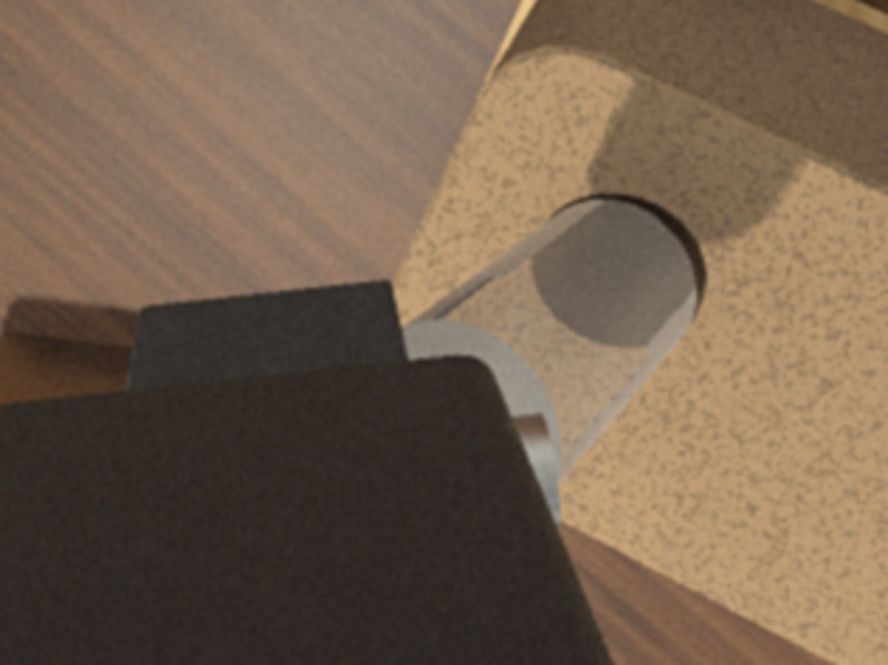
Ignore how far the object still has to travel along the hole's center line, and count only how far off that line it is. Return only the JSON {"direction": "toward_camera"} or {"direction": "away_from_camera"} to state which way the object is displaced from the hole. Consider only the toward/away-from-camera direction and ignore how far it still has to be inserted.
{"direction": "toward_camera"}
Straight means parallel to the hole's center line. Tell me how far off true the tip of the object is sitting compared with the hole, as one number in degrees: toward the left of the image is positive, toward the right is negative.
-12°
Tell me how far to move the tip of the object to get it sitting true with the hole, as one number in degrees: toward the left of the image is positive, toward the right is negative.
12°
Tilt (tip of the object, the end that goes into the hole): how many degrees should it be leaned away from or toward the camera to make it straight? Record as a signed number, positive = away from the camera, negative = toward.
-7°
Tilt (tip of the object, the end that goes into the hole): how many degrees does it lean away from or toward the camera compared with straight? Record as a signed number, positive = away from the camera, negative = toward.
7°
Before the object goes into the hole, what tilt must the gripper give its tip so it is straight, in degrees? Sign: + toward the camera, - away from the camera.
+7°
